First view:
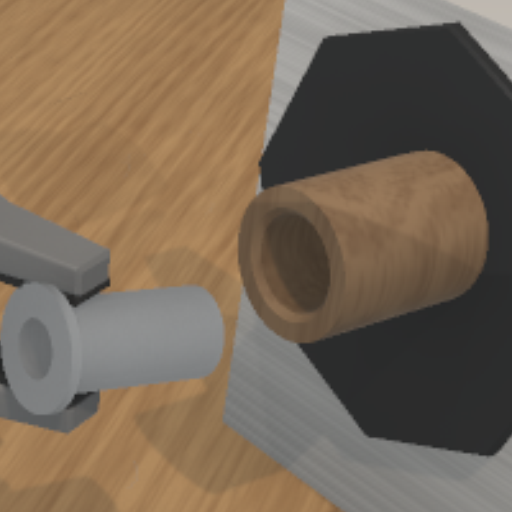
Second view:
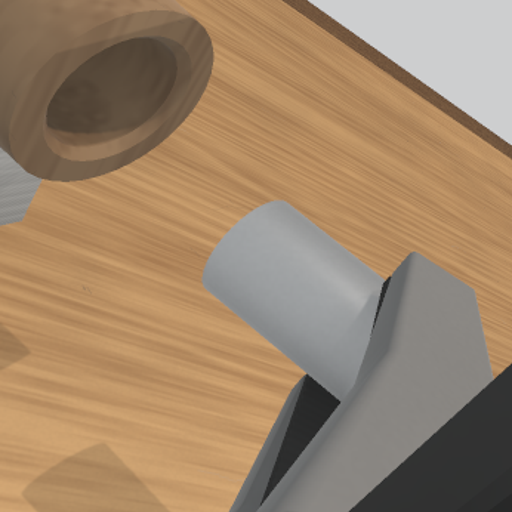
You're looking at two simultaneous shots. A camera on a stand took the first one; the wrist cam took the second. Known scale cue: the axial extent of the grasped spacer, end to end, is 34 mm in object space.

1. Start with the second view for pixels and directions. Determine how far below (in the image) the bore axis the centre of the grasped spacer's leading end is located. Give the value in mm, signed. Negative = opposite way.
2.7

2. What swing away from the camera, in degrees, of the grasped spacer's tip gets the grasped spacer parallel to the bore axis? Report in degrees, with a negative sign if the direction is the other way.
-7

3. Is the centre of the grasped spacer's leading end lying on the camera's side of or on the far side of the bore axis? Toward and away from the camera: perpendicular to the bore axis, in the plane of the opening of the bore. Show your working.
The second view: tip at [249, 246], bore at [124, 101]
The first view: tip at [195, 331], bore at [289, 265]
Let g be the gap along the axis, d the offset away from the second view's camera, and s the offset downward in the second view
s ≈ 2.7 mm
In the second view it looks 24.0 mm out along the axis: 0.85 g + 0.52 d - 0.01 s = 24.0
In the first view it looks 6.8 mm across the axis (down is positive): 0.94 d + 0.34 s = 6.8
Solving: g = 24.4 mm, d = 6.3 mm
Answer: far side

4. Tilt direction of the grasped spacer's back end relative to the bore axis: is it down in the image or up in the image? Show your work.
Tip at [249, 246]
20 mm back along its center line: [354, 332]
If it were straight, that would be at [350, 340]
The difference has a component of 9.8 px up in the image
At about 7.22 px/mm, that's 9.8 / 7.22 = 1.4 mm
Its back end leans asin(1.4 / 20) = 4° that way, so its tip points down in the image
Answer: up

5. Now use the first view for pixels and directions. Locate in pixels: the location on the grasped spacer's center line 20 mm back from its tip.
[103, 341]

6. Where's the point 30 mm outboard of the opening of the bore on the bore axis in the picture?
[161, 301]

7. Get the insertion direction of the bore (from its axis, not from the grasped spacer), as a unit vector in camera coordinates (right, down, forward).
[0.83, -0.28, 0.49]

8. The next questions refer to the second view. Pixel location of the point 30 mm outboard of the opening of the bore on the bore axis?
[285, 252]

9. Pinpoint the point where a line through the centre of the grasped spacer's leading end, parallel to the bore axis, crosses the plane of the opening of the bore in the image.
[127, 132]

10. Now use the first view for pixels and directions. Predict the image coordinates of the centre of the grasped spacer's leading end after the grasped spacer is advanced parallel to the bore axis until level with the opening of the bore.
[297, 301]

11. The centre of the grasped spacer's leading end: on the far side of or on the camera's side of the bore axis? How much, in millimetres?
0.5 mm to the far side
